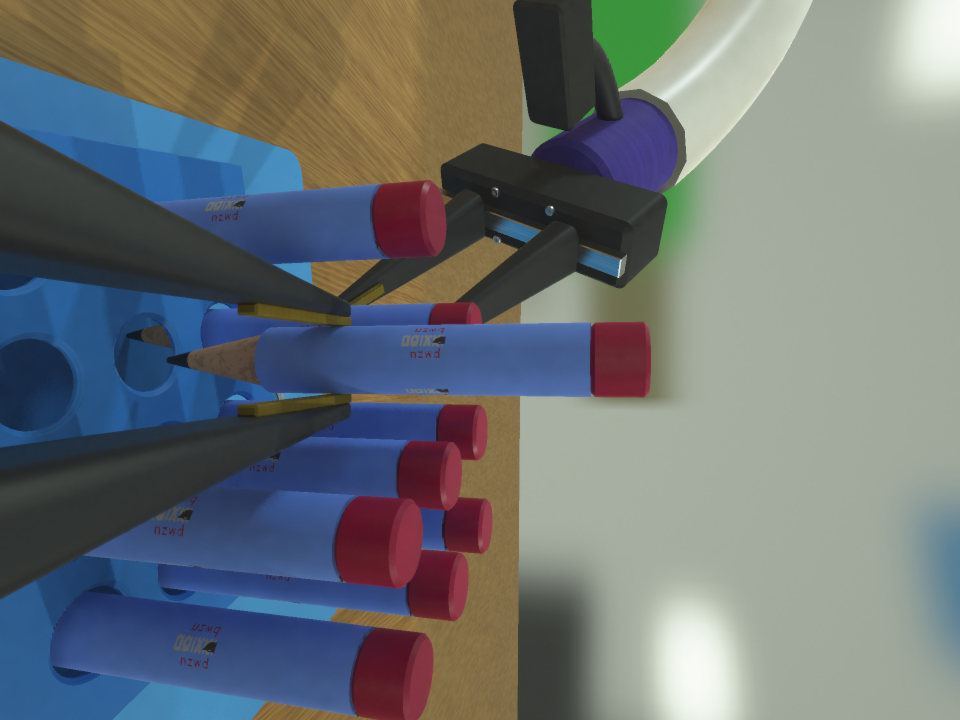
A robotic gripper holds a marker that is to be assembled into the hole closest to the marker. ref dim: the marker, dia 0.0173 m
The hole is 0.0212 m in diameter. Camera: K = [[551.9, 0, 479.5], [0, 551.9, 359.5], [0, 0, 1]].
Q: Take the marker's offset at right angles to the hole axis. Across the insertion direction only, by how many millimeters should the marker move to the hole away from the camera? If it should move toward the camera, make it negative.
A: +1 mm
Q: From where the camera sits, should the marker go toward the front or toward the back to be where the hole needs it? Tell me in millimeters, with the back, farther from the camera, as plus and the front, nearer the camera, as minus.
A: +1 mm
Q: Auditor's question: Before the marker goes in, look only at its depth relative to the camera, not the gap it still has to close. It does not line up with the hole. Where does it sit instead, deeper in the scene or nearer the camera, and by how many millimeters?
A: Nearer the camera, 1 mm
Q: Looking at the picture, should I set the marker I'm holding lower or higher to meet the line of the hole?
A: higher
